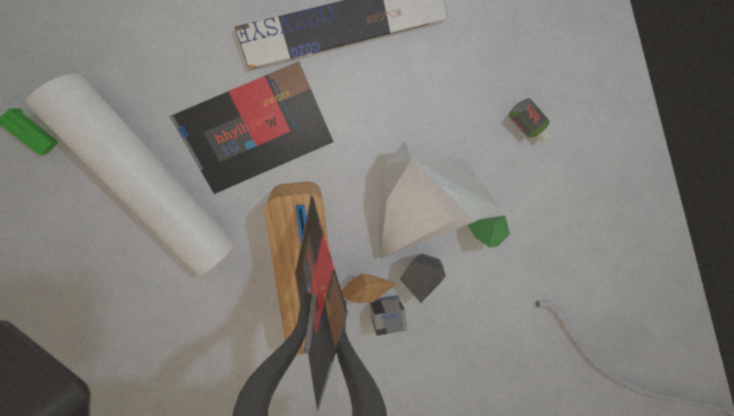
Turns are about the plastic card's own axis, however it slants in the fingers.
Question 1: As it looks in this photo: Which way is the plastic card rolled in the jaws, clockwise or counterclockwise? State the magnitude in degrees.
2 deg clockwise

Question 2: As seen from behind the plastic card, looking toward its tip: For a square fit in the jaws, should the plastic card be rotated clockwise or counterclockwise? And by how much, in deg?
2 deg counterclockwise
